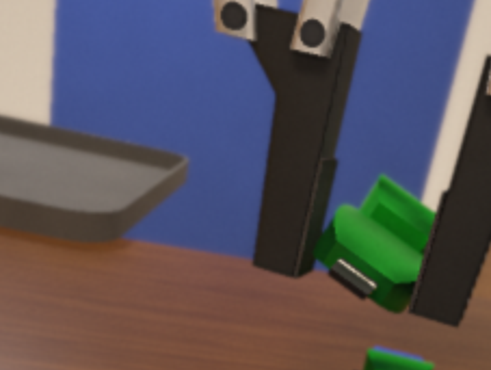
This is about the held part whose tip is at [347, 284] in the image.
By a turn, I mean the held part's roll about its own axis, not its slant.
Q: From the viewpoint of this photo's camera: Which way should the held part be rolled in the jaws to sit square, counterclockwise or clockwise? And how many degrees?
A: 20.5 degrees counterclockwise

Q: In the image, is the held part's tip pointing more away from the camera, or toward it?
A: Toward

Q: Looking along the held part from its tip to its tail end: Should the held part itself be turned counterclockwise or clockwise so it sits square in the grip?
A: Counterclockwise
